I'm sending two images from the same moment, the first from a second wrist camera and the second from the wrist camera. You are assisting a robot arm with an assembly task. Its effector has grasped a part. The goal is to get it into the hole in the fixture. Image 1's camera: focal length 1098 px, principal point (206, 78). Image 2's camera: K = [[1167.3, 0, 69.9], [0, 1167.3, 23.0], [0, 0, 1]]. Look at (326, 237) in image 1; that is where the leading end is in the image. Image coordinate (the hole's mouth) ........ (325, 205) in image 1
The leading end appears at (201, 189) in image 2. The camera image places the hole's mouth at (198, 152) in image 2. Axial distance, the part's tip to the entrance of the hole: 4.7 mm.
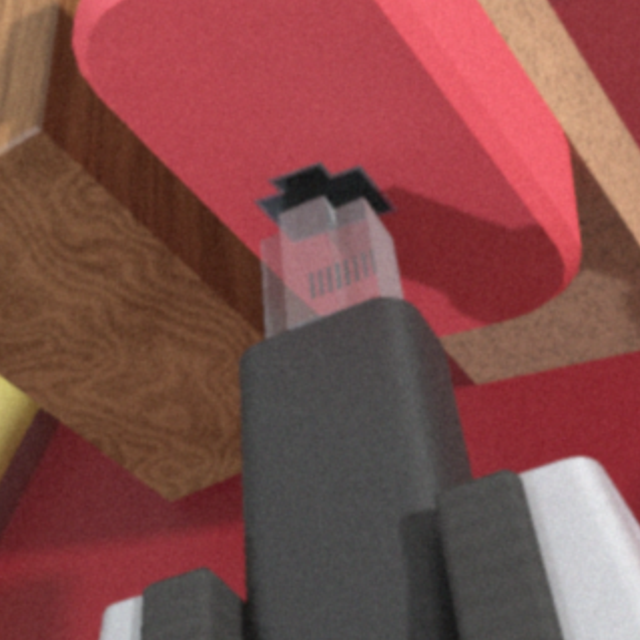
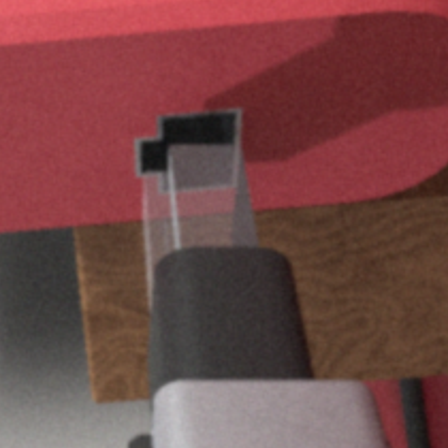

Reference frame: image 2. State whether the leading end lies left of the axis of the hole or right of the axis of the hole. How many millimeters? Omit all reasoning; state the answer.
0.3 mm left

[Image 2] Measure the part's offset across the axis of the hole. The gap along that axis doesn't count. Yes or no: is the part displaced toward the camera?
Yes

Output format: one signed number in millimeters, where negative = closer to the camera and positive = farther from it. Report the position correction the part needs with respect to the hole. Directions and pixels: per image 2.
0.7

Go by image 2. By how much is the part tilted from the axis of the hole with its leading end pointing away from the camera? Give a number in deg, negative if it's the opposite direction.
12

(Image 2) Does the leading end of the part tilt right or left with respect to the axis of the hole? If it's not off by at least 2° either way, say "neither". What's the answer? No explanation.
neither

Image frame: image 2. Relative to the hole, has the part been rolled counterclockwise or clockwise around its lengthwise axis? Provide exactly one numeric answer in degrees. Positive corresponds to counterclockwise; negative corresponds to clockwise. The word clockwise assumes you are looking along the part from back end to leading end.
-4

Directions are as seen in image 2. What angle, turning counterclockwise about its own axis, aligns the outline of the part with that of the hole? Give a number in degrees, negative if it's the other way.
4

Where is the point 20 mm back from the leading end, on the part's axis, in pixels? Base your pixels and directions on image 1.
(346, 399)

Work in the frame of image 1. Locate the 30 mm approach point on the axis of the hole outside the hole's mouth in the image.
(303, 476)

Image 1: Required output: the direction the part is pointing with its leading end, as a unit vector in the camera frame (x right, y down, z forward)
[0.00, -0.59, 0.81]

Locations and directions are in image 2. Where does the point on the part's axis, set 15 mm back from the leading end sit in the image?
(217, 312)

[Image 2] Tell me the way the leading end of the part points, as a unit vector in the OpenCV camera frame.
[0.00, -0.59, 0.81]

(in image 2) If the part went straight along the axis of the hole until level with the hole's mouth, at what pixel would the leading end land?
(194, 149)

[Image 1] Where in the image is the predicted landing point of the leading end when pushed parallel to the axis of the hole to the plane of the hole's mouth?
(328, 201)
